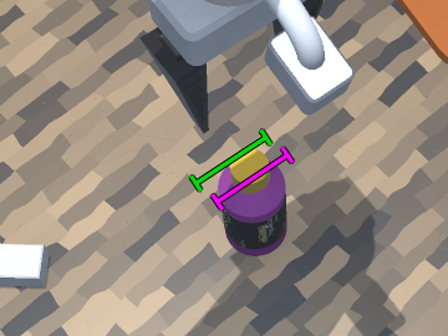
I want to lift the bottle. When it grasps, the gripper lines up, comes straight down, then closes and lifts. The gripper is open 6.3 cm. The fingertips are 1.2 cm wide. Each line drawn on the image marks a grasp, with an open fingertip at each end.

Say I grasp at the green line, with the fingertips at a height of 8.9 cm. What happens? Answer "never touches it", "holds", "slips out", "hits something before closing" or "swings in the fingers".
slips out
